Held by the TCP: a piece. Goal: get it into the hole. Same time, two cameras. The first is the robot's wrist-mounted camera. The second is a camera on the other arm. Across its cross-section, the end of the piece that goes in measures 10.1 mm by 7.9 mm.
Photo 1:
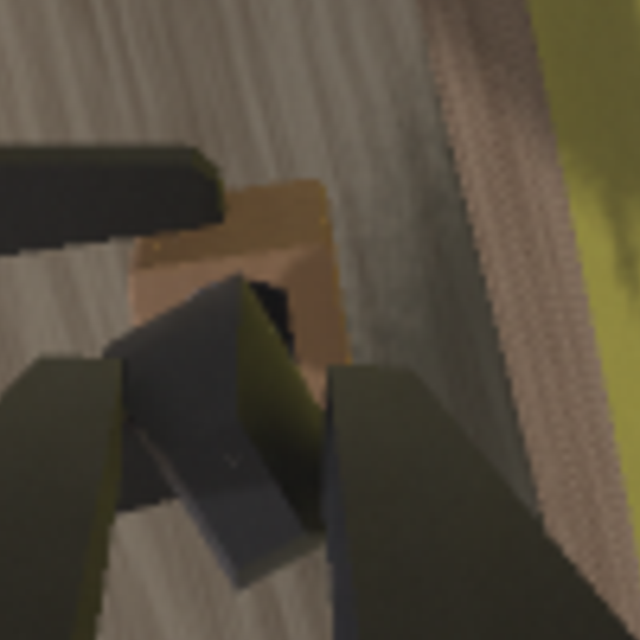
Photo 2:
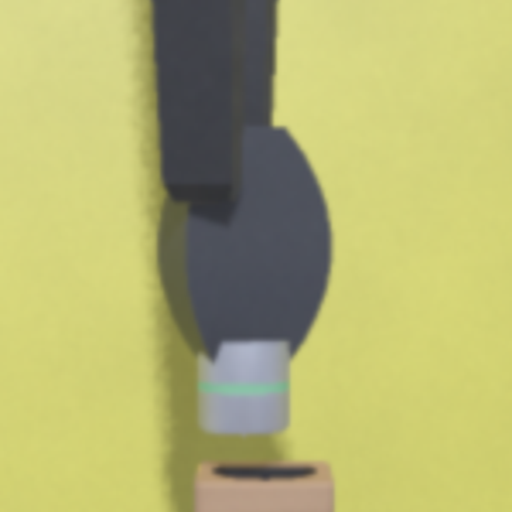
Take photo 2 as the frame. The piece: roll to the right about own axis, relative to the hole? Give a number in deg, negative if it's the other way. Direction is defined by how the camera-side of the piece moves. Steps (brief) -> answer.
Across its tip, its midline runs from (203, 430) to (284, 425)
Matched to the hole, that would run from (200, 427) to (287, 427)
So it's rolled about 22° to the right
=> 22
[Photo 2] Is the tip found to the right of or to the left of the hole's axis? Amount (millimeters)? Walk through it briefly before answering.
Tip at (244, 427), hole at (264, 470)
Gap along the axis ≈ 4.8 mm
Pushed straight in, it lands at (244, 470)
Its miss has a component of 20.3 px to the left
Scale that way ≈ 9.14 px/mm
Offset = 20.3 / 9.14 = 2.2 mm
=> left, 2.2 mm
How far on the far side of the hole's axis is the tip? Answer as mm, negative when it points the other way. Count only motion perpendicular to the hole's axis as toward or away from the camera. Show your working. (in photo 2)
Photo 2: tip at (244, 427), hole at (264, 470)
Photo 1: tip at (239, 347), hole at (244, 359)
Let g be the gap along the axis, d the offset away from photo 2's camera, and s the offset to the right in photo 2
s ≈ -2.2 mm
In photo 2 it looks 4.7 mm out along the axis: 0.98 g + 0.18 d = 4.7
In photo 1 it looks -0.4 mm across the axis (right is positive): 0.99 d + 0.15 s = -0.4
Solving: g = 4.8 mm, d = -0.1 mm
=> -0.1
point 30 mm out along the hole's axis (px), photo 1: (243, 491)
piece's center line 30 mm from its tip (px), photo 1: (237, 481)
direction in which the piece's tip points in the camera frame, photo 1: [0.03, -0.22, 0.98]
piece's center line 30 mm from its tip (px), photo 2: (243, 150)
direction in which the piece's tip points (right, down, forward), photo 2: [0.00, 0.98, 0.20]
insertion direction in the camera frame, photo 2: [0.00, 0.98, 0.20]
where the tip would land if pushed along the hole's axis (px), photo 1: (239, 329)
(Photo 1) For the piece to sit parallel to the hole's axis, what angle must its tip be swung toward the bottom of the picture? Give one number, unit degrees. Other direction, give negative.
0
